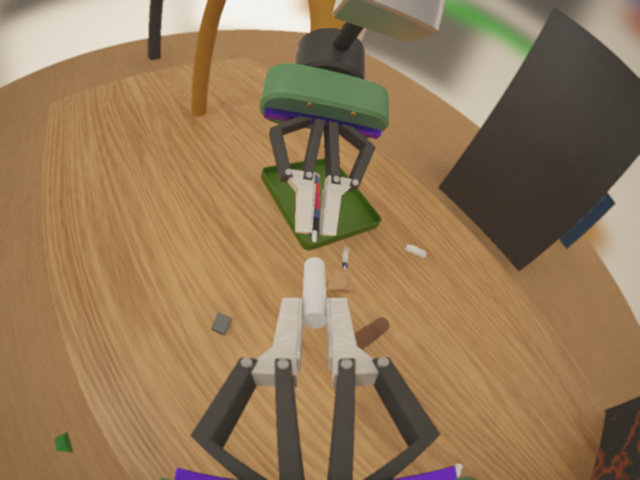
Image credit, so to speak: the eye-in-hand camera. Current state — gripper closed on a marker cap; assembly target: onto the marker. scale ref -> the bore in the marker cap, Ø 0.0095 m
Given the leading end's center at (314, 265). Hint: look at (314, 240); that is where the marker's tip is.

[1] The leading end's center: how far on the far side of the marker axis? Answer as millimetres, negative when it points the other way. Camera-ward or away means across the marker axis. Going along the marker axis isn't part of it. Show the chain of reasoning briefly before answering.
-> Leading end at (314, 265), marker at (314, 240)
Gap along the axis ≈ 28.4 mm
Pushed straight on, it lands at (314, 240)
Its miss has a component of 0.0 px closer to the camera
Scale that way ≈ 1.18 px/mm
Offset = 0.0 / 1.18 = 0.0 mm
Answer: 0.0

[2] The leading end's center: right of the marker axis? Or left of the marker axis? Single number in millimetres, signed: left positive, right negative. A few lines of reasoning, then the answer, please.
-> Leading end at (314, 265), marker at (314, 240)
Gap along the axis ≈ 28.4 mm
Pushed straight on, it lands at (314, 240)
Its miss has a component of 0.0 px left
Scale that way ≈ 1.41 px/mm
Offset = 0.0 / 1.41 = 0.0 mm
Answer: 0.0
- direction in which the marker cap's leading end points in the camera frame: [-0.02, -0.55, 0.83]
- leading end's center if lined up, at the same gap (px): (314, 265)
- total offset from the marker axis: 0.0 mm
